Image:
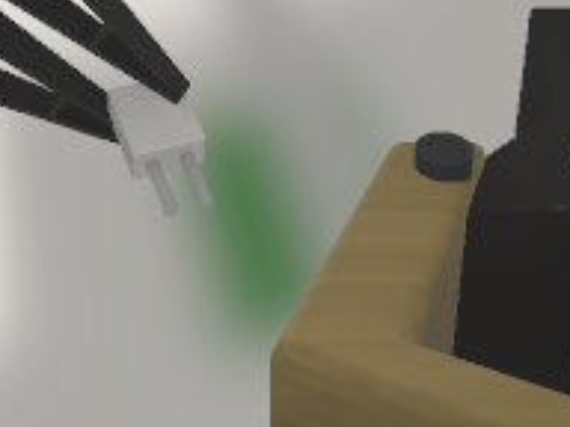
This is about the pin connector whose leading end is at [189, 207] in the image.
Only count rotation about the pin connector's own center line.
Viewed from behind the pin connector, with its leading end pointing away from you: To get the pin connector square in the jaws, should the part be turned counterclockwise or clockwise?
Counterclockwise
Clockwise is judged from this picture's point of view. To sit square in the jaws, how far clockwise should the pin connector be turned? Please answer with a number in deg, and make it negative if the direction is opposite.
25.6
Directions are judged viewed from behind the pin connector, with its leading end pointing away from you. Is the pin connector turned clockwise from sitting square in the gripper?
Yes
